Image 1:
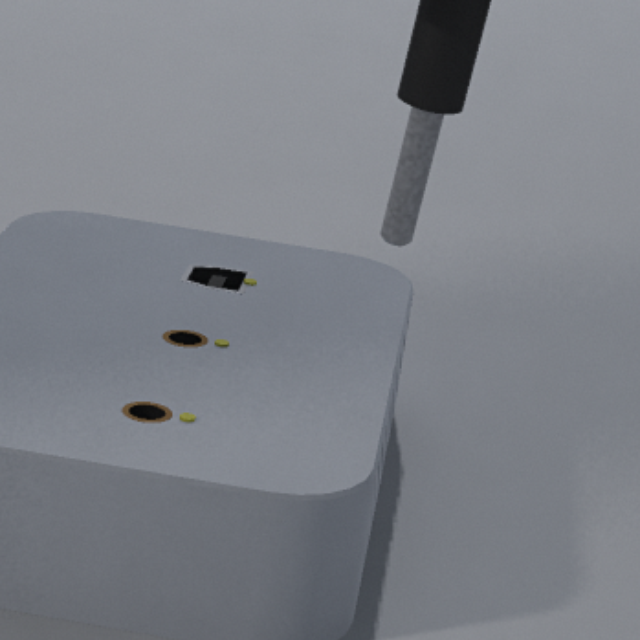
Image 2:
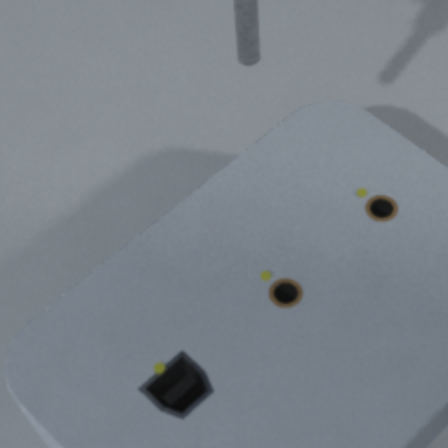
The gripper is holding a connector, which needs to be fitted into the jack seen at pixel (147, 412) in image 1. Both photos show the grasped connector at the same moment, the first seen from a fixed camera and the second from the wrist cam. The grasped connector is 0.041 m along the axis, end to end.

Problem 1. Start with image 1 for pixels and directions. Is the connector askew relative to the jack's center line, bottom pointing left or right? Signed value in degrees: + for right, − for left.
-5
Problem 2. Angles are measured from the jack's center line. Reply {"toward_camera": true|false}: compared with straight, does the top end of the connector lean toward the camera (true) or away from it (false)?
{"toward_camera": true}
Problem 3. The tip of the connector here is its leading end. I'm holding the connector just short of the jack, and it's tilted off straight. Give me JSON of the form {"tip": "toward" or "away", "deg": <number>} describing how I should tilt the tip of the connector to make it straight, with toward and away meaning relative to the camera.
{"tip": "toward", "deg": 4}
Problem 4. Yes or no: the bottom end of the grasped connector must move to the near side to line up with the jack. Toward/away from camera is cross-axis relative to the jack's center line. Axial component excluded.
Yes
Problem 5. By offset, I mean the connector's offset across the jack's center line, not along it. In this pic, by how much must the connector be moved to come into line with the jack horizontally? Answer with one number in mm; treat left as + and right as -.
+27.6 mm
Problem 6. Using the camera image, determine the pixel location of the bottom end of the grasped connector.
(395, 241)
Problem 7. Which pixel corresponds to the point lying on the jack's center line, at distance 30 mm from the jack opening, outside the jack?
(170, 180)
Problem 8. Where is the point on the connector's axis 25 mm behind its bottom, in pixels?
(444, 44)
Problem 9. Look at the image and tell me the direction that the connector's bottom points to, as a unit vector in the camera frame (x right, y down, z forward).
[-0.20, 0.86, 0.48]
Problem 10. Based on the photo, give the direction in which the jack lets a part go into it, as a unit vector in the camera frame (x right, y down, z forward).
[-0.12, 0.90, 0.42]
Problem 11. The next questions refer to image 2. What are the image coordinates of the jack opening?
(381, 208)
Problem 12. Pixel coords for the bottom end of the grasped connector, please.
(249, 61)
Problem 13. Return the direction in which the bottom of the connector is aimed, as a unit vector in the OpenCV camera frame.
[0.03, 0.53, 0.85]
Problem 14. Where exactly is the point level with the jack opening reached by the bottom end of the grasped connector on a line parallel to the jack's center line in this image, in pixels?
(253, 155)
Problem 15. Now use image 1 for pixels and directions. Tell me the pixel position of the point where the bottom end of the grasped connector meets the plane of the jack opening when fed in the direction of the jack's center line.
(366, 422)
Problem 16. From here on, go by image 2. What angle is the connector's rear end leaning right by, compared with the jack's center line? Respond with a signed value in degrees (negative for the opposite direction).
-1
